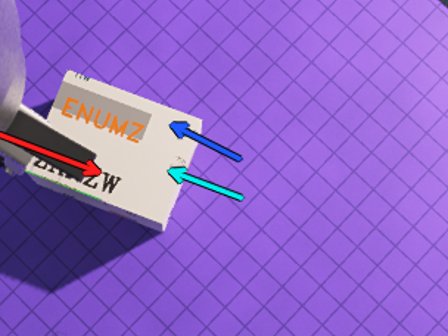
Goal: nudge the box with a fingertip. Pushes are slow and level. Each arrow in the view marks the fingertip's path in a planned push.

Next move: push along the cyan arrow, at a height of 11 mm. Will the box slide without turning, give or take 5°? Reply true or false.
true
